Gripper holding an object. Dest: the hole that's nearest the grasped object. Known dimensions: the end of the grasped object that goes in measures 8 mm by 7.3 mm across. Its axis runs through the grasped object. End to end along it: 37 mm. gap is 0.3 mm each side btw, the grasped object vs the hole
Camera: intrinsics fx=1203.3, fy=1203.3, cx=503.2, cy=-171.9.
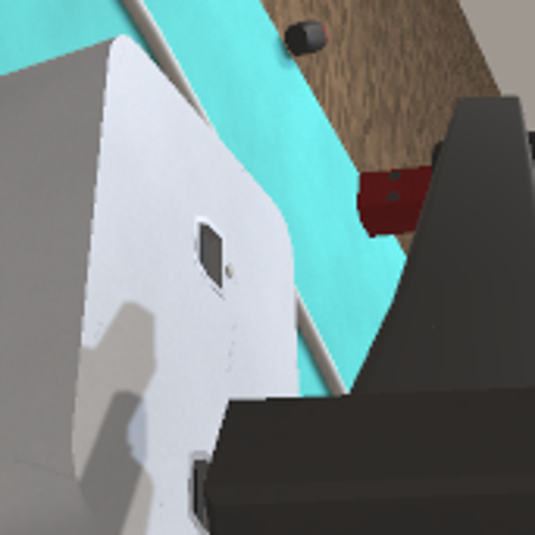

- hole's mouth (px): (209, 252)
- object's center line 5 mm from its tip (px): (395, 198)
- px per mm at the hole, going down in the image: 6.7
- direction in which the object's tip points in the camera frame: [-0.98, 0.14, 0.13]

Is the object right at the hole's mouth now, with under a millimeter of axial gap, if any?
no
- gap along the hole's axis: 25.4 mm
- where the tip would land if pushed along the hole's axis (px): (209, 251)
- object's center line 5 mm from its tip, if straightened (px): (394, 191)
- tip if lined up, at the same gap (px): (363, 202)

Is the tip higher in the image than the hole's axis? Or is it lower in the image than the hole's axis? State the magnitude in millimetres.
0.1 mm higher

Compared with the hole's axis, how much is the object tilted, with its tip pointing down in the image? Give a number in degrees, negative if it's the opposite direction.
-11

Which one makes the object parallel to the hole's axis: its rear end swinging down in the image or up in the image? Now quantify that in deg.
11° up

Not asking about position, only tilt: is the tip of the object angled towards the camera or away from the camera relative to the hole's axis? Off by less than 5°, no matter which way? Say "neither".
neither

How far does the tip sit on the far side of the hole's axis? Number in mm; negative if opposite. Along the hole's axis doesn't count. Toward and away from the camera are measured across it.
0.1

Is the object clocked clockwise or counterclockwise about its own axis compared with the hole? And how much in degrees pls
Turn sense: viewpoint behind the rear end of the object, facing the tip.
1° counterclockwise
